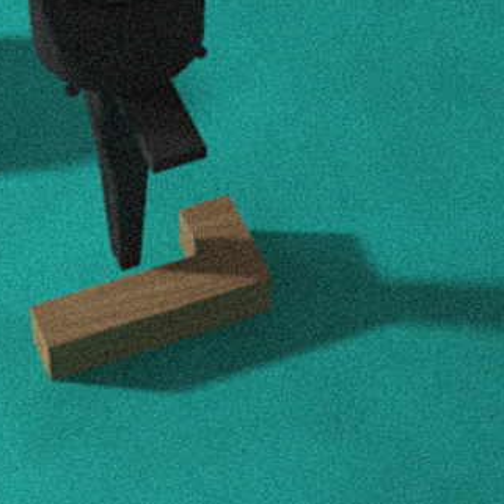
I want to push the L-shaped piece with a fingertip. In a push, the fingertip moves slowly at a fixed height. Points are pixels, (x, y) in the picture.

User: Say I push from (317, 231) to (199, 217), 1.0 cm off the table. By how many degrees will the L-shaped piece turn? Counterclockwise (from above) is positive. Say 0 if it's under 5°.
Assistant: 16
